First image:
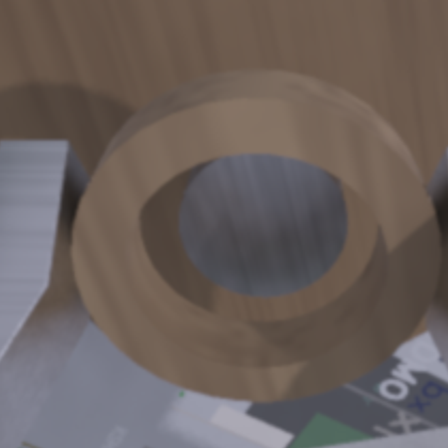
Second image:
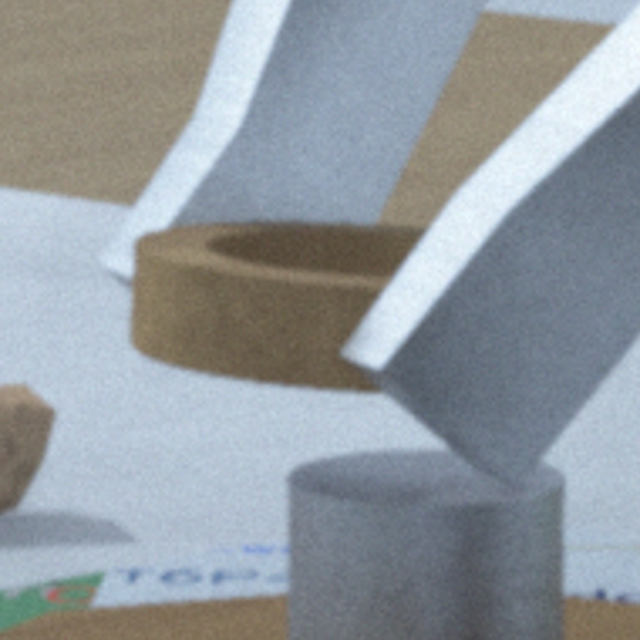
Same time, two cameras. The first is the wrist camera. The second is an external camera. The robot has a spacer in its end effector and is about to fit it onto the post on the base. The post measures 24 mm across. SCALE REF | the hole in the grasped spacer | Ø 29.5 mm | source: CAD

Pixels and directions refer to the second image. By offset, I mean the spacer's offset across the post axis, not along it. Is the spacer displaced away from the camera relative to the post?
No
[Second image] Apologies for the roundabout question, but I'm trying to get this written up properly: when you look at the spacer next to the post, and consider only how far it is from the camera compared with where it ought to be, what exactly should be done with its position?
Move it farther from the camera
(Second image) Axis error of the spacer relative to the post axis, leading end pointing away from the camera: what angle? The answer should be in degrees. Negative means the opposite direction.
-2.0
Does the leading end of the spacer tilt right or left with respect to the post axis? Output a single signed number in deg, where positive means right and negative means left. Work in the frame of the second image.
-3.4
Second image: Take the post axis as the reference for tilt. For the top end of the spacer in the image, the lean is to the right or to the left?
right
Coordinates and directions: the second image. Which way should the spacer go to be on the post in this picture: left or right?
right
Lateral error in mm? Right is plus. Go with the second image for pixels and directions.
-5 mm
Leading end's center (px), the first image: [258, 229]
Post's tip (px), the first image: [263, 226]
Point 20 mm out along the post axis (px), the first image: [259, 308]
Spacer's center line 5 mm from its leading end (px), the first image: [257, 252]
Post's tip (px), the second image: [426, 476]
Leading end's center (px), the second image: [370, 357]
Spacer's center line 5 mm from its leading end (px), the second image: [374, 299]
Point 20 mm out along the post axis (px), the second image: [426, 247]
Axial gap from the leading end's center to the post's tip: 11 mm
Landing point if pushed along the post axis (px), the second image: [370, 483]
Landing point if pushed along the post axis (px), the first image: [261, 191]
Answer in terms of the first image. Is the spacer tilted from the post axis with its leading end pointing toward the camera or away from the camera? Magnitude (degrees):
3.9° toward
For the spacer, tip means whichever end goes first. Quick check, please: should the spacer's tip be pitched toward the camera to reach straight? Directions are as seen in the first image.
No
